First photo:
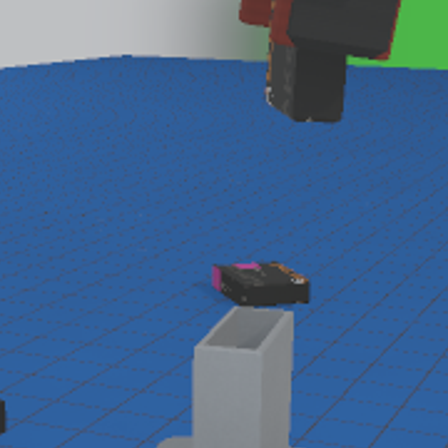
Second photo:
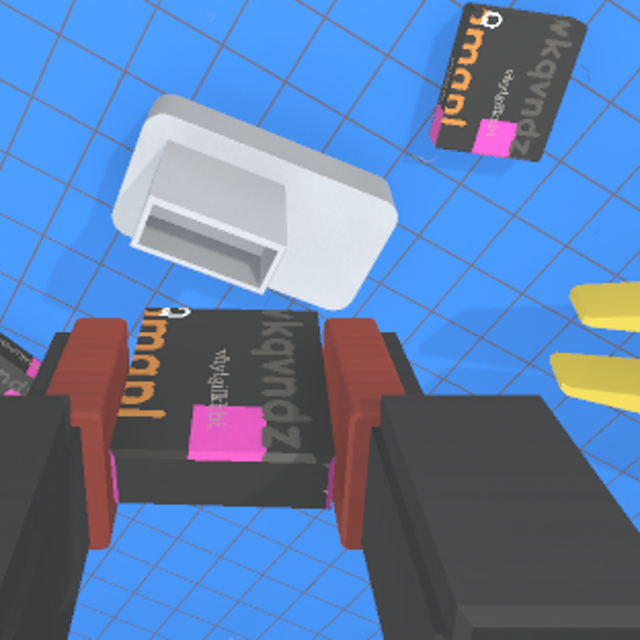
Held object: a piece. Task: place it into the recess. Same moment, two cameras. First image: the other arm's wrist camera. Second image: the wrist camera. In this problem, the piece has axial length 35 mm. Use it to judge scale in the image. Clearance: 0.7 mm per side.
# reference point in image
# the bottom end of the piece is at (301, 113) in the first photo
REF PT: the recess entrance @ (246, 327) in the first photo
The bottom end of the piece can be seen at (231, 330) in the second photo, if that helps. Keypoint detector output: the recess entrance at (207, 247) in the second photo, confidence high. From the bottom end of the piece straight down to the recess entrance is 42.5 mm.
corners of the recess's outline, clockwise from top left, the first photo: (237, 308), (285, 312), (256, 349), (203, 344)
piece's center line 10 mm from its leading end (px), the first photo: (305, 56)
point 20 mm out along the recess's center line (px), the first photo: (249, 228)
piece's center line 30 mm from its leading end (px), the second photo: (223, 456)
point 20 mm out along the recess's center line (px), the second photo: (200, 296)
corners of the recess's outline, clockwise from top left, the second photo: (153, 203), (278, 251), (259, 288), (137, 243)
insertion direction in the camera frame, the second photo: [0.05, -0.50, 0.86]
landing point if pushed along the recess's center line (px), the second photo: (241, 215)
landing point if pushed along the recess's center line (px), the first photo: (292, 336)
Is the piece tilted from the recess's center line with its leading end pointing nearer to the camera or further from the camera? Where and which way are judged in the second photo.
further
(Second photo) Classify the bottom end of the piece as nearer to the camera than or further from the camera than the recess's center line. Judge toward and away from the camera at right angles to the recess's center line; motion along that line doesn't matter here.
nearer
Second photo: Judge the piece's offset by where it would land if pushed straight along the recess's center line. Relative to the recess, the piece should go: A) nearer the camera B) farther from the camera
B
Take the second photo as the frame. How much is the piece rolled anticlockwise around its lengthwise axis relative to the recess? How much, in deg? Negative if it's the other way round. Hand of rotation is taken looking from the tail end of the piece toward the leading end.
22
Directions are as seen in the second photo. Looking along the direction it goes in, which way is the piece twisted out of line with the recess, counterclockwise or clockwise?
It's twisted 22° counterclockwise out of line.
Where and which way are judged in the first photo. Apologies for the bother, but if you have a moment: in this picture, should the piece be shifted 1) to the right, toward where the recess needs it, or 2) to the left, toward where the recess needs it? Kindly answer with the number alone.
2
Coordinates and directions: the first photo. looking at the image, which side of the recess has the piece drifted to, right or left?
right
